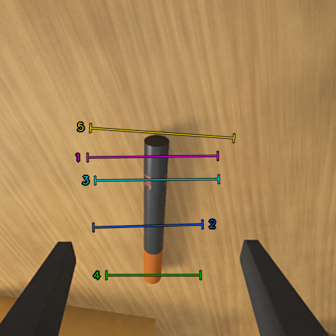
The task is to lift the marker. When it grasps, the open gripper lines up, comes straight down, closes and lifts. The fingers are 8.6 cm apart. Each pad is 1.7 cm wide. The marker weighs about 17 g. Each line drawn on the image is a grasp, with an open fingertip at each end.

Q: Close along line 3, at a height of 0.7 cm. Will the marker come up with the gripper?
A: Yes.
